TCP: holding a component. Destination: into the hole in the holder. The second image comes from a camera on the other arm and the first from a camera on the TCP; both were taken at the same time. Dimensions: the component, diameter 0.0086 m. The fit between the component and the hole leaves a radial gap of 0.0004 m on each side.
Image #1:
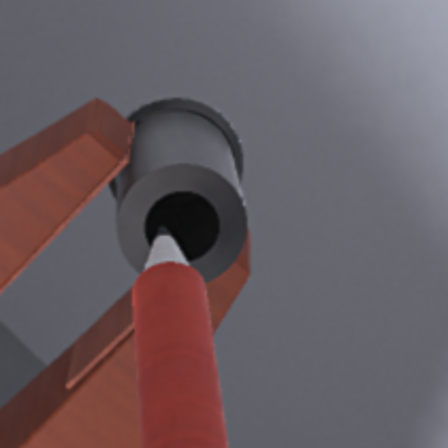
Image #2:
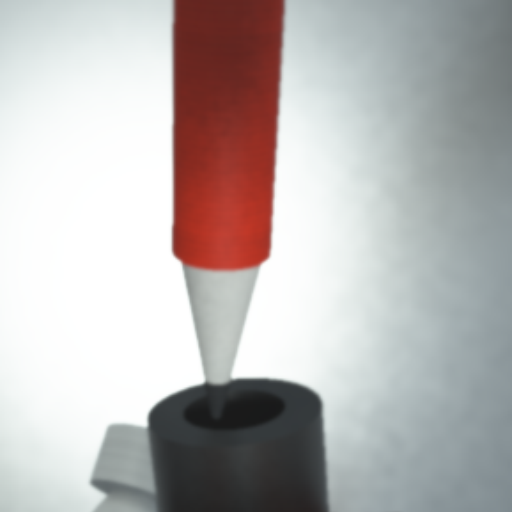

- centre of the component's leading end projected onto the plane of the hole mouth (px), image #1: (162, 228)

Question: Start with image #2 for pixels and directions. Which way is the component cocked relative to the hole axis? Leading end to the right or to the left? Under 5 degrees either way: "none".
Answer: left

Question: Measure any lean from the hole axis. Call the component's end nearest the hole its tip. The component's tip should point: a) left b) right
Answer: b

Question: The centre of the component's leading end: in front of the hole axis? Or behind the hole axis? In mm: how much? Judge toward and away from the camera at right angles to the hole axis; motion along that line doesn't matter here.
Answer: in front, 1.7 mm

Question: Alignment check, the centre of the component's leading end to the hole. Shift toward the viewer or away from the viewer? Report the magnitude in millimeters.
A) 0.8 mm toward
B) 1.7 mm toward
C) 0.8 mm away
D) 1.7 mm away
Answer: D
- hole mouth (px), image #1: (182, 227)
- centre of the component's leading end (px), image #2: (216, 416)
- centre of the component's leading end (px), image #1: (162, 229)
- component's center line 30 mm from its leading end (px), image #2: (226, 79)
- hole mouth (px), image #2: (234, 409)

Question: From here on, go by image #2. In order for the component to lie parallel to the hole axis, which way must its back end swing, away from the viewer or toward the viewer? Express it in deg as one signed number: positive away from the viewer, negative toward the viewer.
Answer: 5.7

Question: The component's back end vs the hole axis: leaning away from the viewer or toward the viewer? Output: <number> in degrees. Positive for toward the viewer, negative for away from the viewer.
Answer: 5.7
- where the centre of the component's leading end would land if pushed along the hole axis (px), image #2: (216, 418)
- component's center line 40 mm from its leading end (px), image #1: (181, 416)
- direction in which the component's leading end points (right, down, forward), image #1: [-0.01, -0.61, 0.79]
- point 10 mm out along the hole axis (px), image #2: (224, 305)
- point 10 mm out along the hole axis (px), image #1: (185, 255)

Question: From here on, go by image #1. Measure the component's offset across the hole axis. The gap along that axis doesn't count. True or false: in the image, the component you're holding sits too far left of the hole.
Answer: True

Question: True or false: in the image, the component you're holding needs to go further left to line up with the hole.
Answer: False
